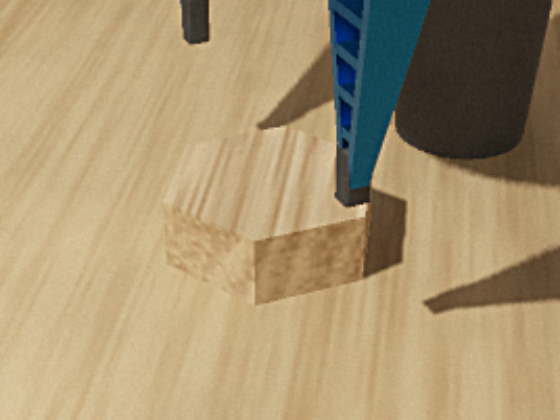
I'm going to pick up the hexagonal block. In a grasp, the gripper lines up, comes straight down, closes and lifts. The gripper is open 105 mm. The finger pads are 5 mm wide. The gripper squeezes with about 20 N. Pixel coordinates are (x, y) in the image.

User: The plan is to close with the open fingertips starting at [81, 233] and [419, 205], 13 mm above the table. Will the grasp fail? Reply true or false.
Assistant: false
